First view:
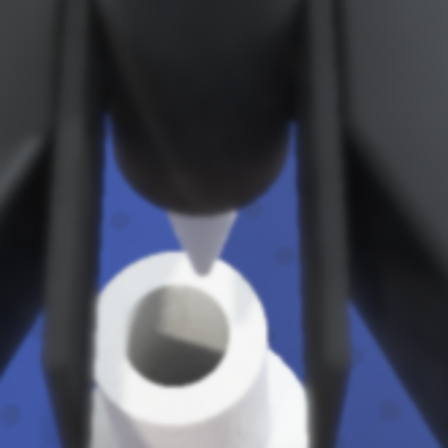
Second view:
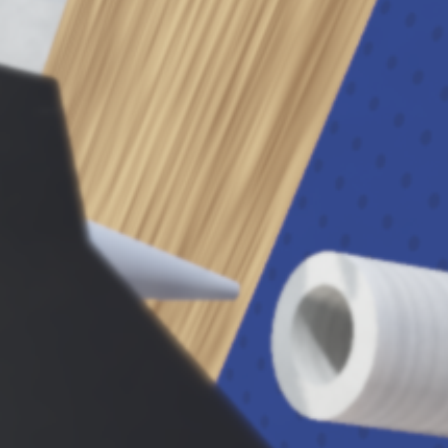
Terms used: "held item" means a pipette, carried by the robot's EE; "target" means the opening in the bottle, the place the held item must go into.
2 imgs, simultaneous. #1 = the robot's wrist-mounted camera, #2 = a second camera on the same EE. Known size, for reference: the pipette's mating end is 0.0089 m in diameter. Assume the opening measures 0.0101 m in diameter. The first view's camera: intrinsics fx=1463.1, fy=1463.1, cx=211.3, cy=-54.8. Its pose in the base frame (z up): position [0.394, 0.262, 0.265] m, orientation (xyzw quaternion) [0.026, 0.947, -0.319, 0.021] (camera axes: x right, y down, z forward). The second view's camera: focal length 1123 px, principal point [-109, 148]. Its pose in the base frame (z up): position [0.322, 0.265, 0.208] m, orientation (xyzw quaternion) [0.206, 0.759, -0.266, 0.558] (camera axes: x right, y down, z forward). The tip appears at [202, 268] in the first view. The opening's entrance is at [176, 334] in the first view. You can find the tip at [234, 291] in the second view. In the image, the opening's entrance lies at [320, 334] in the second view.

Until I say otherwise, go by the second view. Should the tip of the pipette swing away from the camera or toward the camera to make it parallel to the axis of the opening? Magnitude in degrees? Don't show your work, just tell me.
2.6° toward
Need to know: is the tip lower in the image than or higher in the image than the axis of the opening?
Higher
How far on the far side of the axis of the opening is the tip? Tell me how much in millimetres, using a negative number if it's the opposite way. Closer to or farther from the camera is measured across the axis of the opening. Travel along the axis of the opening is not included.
-1.9
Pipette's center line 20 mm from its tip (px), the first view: [201, 153]
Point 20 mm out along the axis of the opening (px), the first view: [157, 238]
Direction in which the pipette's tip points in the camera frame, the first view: [0.00, 0.61, 0.79]
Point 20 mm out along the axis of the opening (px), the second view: [139, 305]
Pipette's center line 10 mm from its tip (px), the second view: [142, 272]
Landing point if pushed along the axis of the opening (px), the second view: [336, 308]
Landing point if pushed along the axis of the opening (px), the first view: [210, 320]
